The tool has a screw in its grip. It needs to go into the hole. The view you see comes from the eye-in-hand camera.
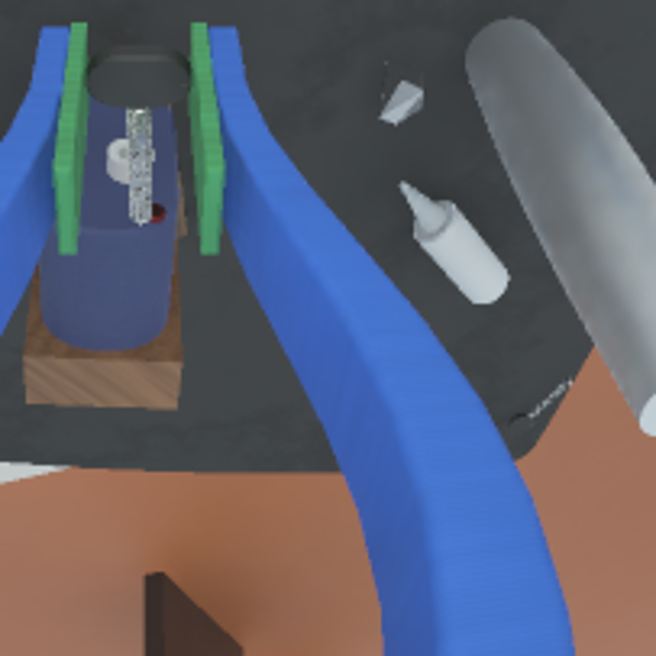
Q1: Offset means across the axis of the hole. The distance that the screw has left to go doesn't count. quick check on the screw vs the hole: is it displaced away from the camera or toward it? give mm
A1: toward the camera, 34.3 mm
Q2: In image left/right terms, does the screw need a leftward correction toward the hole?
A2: Yes
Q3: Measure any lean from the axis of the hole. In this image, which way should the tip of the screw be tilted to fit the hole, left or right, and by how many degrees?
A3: Left, 2.5 degrees
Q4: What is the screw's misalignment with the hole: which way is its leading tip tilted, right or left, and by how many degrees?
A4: Right, 2.5 degrees
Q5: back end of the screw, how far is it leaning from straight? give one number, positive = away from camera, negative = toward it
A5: -14.3°
